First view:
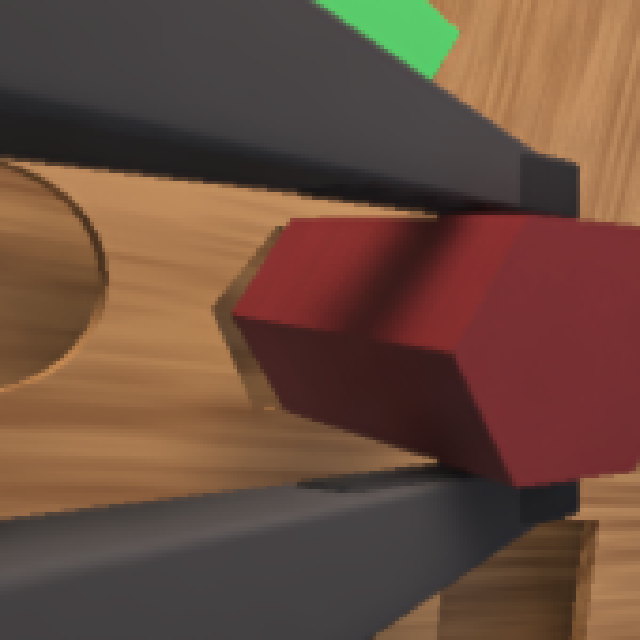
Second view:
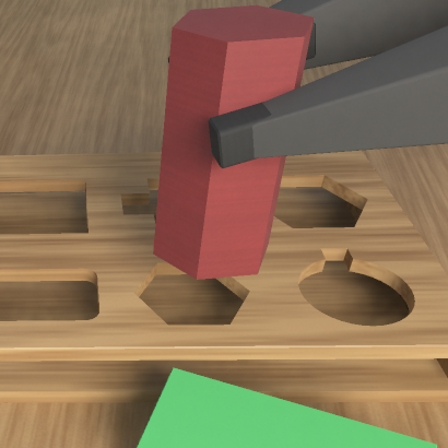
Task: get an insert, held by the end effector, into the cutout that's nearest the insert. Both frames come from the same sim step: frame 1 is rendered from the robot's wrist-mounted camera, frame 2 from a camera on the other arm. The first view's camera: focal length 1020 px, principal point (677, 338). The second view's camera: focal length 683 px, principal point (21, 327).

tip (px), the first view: (341, 316)
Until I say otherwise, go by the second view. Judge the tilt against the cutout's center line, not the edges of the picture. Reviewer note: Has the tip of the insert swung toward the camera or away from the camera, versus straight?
The tip has swung 4° toward the camera.
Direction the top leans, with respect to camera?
Away from the camera.
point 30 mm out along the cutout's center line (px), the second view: (203, 215)
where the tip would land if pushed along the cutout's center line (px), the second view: (203, 293)
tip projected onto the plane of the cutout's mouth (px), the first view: (297, 316)
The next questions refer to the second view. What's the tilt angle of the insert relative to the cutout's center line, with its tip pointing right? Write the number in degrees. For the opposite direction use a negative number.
1
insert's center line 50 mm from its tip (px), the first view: (505, 339)
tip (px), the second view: (210, 249)
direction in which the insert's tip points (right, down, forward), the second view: [0.05, 0.79, 0.61]
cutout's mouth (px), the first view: (316, 323)
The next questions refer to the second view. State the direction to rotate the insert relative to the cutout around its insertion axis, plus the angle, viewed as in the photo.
clockwise, 7°
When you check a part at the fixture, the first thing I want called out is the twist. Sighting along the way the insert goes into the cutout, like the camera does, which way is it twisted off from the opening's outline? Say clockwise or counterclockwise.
counterclockwise
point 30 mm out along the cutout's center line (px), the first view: (396, 323)
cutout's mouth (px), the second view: (191, 291)
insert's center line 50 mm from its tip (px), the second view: (233, 90)
